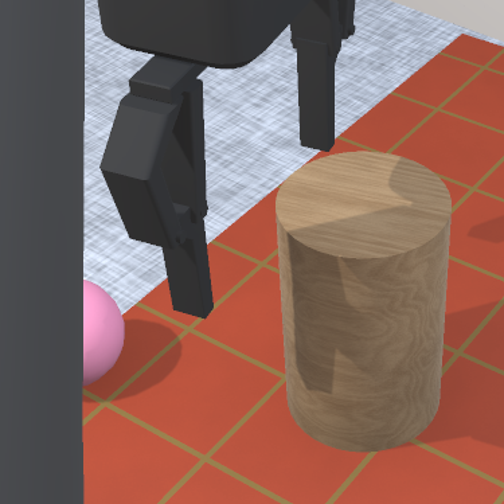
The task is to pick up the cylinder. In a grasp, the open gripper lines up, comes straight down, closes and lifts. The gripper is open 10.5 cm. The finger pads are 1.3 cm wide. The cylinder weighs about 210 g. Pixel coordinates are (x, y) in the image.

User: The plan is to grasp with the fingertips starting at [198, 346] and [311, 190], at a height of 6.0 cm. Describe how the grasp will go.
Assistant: The fingers miss it, and close on air.
